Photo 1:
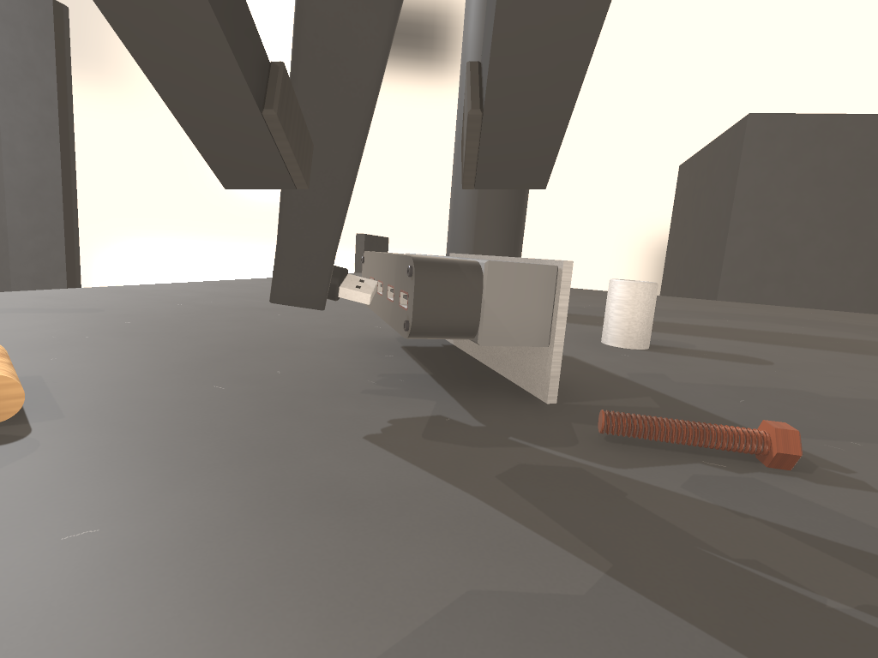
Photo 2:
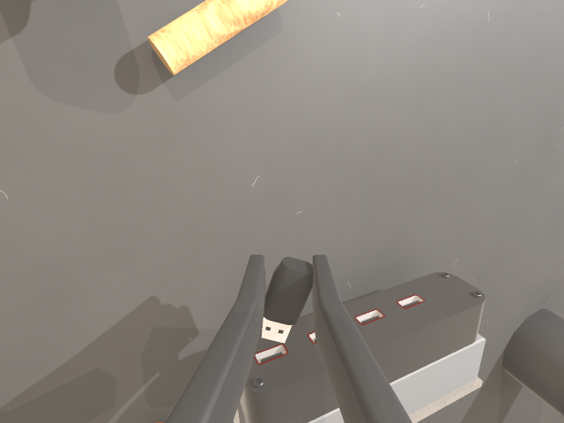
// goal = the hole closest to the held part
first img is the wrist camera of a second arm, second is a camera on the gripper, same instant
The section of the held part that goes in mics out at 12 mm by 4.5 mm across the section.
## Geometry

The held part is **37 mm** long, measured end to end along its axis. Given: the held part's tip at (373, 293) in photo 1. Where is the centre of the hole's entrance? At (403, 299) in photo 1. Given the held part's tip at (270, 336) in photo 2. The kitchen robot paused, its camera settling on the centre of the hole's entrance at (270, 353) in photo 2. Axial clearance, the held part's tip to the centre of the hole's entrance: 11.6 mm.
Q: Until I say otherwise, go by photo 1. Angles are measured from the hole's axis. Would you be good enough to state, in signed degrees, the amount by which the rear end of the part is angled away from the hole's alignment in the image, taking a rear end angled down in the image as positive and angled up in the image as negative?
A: -12°

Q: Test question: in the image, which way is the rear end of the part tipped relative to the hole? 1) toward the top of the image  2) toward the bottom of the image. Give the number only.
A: 1

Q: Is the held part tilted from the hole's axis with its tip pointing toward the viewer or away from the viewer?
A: Toward

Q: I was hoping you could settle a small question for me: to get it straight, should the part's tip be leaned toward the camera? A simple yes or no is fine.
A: No

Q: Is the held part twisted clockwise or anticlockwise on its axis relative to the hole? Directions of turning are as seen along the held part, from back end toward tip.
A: Clockwise

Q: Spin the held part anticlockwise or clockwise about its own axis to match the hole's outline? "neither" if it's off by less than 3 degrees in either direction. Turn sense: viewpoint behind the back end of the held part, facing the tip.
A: Anticlockwise

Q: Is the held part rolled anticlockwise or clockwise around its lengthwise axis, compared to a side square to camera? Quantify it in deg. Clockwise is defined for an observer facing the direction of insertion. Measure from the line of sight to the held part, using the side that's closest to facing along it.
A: Clockwise, 29 degrees

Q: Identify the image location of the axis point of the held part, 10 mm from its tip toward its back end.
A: (348, 286)

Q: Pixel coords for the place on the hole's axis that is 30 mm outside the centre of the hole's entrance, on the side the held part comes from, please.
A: (323, 296)

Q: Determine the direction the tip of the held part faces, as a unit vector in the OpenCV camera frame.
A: [0.97, 0.25, 0.03]

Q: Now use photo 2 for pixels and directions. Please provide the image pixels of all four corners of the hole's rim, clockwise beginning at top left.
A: (255, 354), (282, 344), (286, 353), (258, 363)

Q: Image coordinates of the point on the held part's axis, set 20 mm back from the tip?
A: (285, 299)

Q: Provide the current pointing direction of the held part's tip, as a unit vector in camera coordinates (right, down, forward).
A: [-0.30, 0.87, 0.38]

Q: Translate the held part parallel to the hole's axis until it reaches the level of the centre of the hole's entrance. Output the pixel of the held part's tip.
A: (272, 357)

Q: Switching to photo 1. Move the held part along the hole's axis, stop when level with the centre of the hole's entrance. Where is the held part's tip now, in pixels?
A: (404, 294)
